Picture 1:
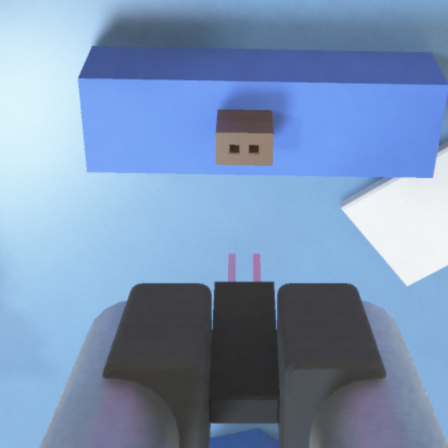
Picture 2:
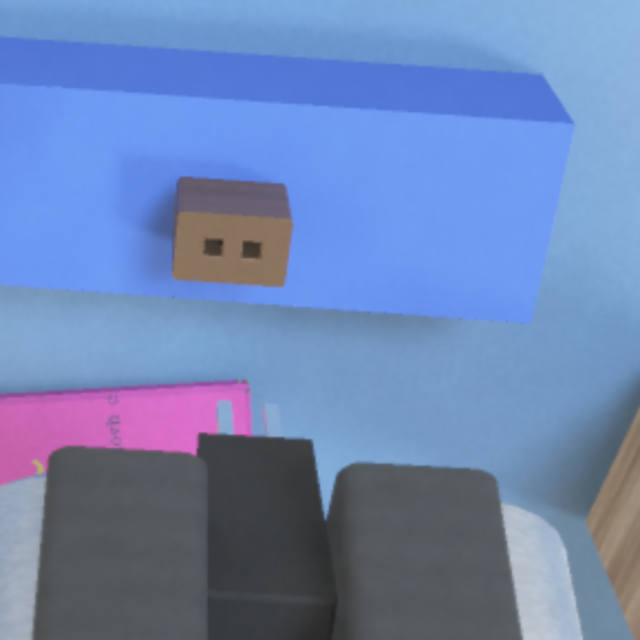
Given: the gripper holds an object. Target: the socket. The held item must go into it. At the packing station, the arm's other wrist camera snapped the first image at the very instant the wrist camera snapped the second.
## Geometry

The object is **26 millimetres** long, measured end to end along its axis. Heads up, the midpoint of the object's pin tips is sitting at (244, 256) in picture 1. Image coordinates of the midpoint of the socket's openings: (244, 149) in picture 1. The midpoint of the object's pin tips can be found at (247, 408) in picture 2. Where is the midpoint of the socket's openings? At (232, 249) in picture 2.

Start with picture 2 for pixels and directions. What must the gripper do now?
It's lined up and straight, so slide it straight in.
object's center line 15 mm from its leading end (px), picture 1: (244, 336)
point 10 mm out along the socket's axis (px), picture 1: (244, 182)
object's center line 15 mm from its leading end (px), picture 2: (258, 523)
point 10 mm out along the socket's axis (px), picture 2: (236, 299)
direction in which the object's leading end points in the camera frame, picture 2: [0.05, -0.47, 0.88]
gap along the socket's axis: 28.1 mm
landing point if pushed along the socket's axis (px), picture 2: (232, 249)
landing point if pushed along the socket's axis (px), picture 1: (244, 149)

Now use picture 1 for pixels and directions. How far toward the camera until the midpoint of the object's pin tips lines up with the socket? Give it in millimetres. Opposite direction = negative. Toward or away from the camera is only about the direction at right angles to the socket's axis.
0.0
